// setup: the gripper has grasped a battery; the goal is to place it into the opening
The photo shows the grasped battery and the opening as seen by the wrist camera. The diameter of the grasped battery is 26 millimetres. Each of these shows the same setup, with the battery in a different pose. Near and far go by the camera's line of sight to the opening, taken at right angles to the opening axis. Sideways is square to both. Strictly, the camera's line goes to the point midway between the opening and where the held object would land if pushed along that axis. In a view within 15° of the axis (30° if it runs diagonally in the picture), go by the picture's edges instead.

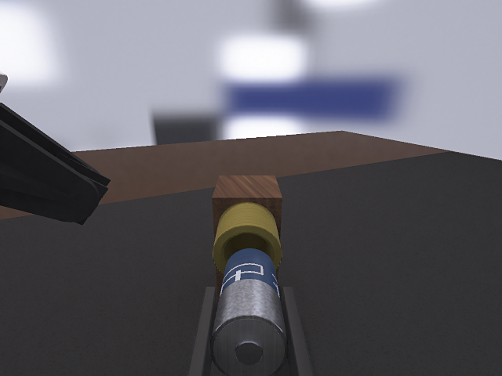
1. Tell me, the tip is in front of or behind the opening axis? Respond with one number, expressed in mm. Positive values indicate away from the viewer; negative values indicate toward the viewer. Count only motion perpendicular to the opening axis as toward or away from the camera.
2
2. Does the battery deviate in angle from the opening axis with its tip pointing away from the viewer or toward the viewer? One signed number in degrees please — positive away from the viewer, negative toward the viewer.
10.3

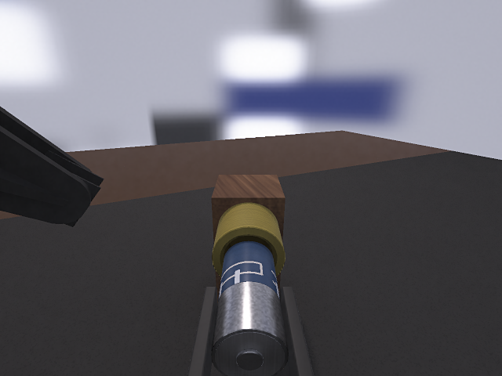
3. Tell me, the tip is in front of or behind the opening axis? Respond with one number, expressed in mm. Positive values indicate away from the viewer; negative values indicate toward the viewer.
0
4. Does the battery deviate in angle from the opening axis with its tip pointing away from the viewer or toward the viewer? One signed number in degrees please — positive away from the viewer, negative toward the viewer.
0.0

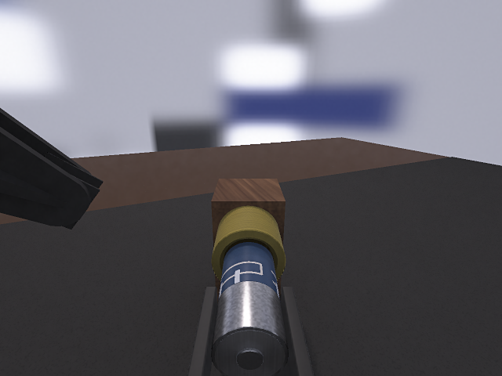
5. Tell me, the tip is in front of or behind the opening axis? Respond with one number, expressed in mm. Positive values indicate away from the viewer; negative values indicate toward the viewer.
0
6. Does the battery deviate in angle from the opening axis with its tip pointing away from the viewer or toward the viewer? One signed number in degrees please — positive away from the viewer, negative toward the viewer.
0.0

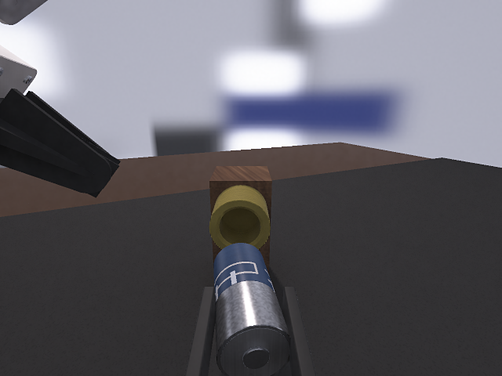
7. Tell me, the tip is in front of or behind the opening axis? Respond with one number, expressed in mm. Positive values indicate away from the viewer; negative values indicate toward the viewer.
4
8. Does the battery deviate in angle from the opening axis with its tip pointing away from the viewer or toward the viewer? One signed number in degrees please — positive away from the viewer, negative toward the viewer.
0.0

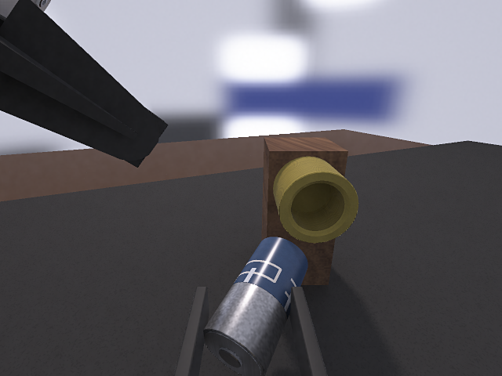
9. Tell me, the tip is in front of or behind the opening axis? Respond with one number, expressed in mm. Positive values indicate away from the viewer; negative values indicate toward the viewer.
15
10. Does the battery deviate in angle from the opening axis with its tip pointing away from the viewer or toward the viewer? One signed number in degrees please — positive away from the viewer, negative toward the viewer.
-0.3

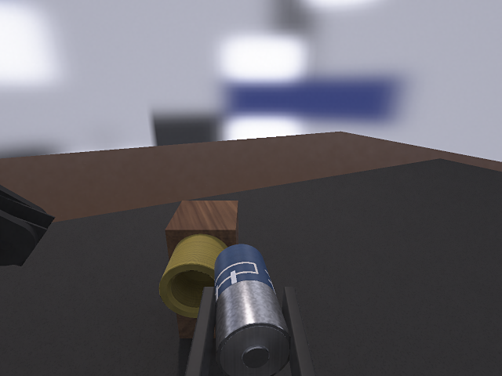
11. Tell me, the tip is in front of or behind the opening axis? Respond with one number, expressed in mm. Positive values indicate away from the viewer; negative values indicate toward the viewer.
-24
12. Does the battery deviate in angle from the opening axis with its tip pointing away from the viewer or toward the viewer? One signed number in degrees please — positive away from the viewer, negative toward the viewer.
5.4

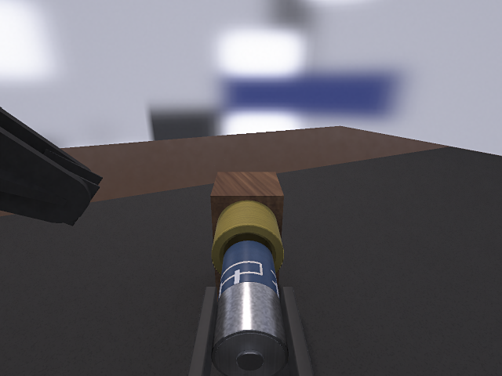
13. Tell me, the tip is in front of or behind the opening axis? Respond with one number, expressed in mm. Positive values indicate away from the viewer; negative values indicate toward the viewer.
0
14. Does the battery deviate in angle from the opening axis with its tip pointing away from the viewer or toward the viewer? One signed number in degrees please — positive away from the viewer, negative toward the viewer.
0.2

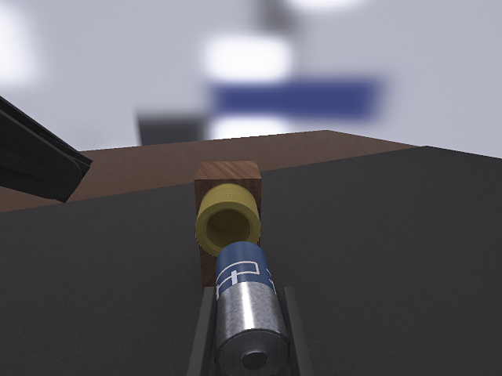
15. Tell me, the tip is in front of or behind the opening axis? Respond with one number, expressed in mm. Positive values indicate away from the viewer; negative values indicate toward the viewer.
6
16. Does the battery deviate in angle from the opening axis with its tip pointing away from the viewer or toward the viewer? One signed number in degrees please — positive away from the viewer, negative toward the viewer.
0.1
